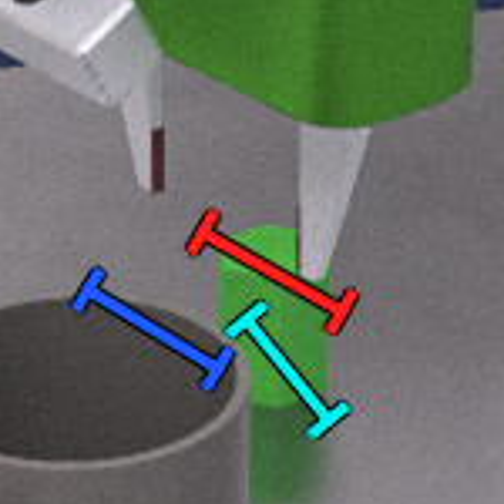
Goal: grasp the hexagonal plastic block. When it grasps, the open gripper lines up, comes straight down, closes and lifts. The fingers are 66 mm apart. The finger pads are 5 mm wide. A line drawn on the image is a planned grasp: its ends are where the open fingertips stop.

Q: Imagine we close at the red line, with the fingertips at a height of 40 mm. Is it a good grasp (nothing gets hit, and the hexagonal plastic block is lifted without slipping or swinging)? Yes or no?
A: Yes
